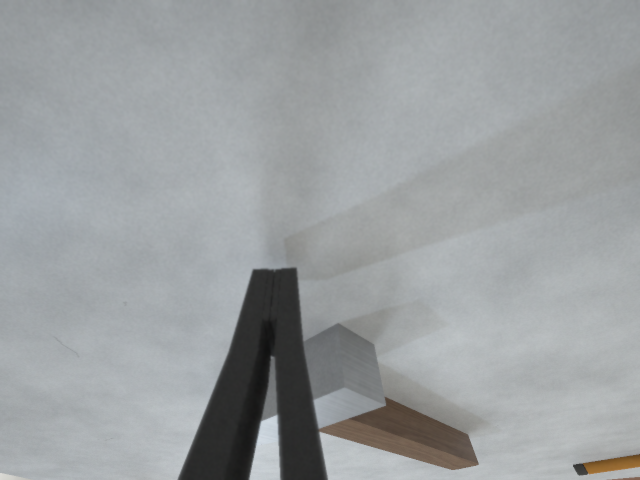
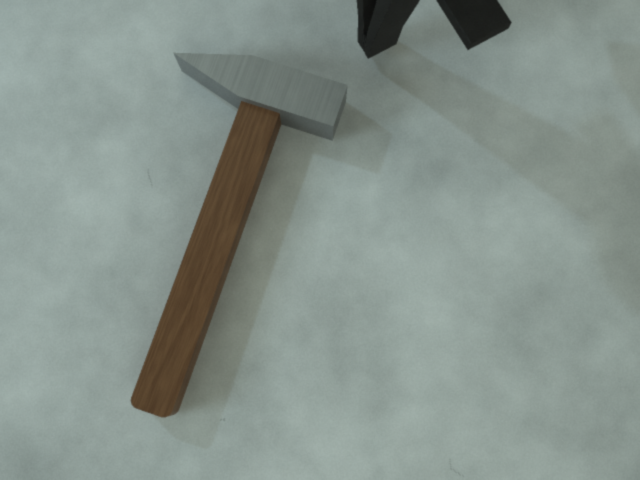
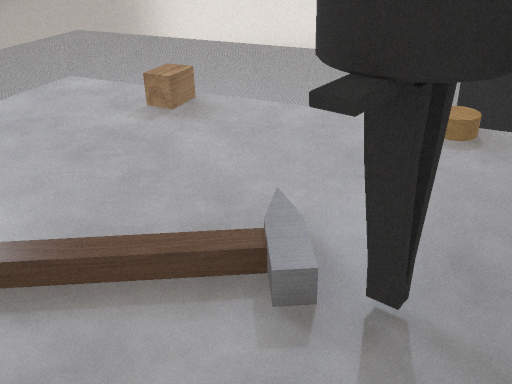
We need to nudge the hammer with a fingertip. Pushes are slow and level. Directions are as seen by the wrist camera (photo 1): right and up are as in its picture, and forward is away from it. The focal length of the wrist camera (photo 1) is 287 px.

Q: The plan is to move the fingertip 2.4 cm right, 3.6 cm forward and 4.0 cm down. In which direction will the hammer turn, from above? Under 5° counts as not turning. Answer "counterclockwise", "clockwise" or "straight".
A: clockwise

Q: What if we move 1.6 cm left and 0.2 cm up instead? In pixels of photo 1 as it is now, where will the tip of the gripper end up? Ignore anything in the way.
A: (226, 284)
